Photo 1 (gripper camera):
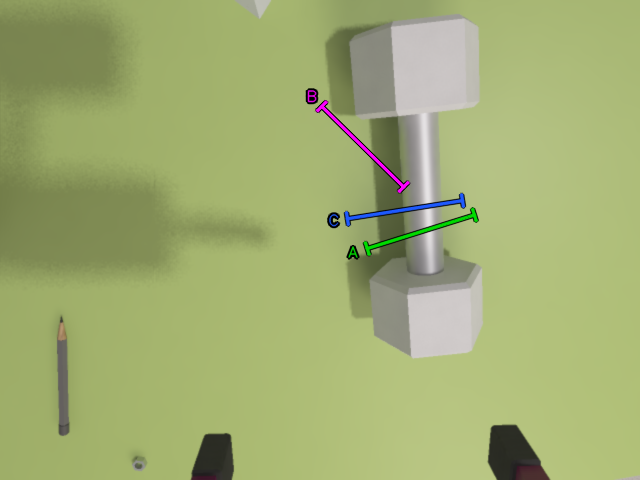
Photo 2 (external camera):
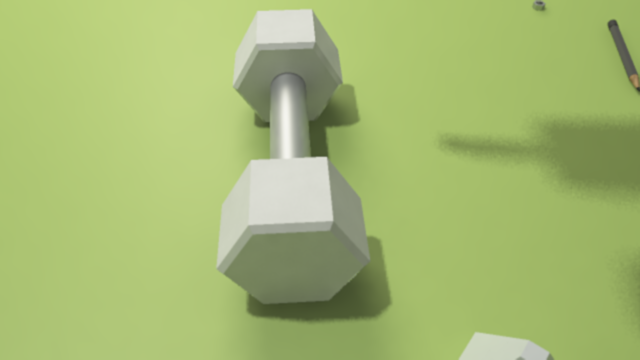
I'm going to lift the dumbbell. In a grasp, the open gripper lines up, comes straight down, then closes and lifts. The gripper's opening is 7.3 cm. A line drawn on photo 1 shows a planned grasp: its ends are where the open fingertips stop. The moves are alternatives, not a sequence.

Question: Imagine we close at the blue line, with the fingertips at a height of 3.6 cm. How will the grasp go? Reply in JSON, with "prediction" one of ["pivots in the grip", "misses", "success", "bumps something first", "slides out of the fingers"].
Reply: {"prediction": "slides out of the fingers"}

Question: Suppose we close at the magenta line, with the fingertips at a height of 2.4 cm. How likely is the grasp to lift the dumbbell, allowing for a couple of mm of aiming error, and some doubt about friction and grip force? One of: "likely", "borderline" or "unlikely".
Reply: unlikely
